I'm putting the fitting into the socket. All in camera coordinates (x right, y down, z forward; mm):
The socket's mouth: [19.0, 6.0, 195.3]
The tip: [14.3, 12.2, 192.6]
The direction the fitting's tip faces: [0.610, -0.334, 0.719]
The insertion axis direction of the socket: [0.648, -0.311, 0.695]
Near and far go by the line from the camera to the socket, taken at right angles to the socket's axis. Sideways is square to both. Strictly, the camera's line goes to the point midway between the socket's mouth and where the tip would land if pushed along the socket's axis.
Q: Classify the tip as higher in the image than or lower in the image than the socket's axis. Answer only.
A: Lower
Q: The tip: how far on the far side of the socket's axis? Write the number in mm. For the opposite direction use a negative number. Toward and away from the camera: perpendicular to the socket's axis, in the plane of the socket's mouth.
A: +3.2
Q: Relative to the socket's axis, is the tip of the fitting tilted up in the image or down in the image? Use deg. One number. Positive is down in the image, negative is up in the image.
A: -2
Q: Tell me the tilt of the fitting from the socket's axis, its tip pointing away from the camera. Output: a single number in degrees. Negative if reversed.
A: +2
